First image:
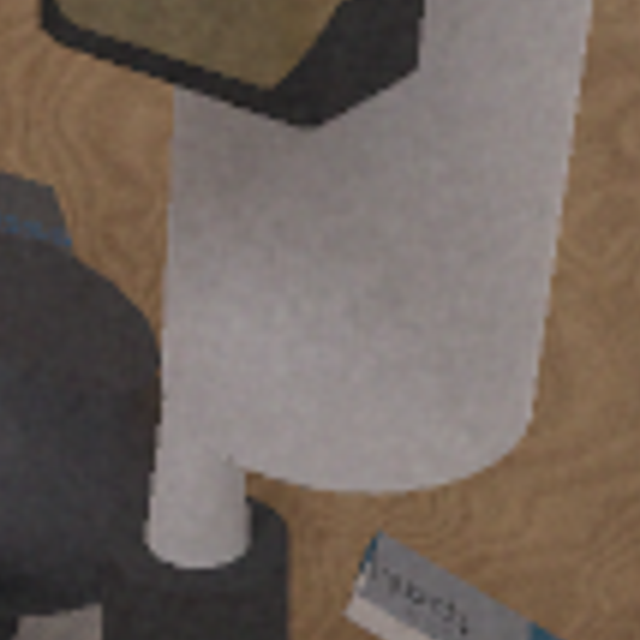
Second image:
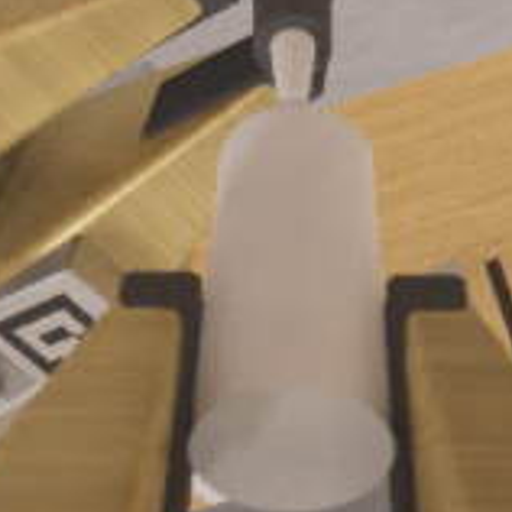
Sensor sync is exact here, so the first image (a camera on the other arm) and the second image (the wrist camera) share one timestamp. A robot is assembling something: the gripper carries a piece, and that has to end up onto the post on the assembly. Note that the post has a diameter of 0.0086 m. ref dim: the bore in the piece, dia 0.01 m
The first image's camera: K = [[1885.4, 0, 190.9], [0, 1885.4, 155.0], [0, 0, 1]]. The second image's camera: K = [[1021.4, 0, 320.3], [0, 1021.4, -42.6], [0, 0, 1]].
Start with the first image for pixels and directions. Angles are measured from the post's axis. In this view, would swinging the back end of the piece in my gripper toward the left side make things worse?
No

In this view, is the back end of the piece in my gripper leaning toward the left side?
No

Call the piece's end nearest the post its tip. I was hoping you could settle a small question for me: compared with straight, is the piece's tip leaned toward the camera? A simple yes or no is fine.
No

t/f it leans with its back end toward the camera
true

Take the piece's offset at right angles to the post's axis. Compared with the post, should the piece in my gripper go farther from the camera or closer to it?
It should go farther from the camera.

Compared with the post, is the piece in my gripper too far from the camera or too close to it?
It's too close to the camera.
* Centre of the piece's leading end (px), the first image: (344, 388)
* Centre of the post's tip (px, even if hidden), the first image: (201, 351)
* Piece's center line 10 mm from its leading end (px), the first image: (367, 150)
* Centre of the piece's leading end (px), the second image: (296, 162)
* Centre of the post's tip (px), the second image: (292, 101)
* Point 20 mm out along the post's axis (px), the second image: (291, 268)
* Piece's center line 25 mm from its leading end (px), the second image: (292, 404)
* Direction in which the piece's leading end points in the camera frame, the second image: [-0.01, -0.52, 0.86]
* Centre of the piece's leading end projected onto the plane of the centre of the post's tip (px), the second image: (296, 158)
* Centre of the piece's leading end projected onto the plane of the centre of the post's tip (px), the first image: (344, 399)

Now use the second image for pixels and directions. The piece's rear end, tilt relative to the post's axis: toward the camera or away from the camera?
Away

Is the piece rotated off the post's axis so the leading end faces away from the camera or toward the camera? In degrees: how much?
Toward, 3°
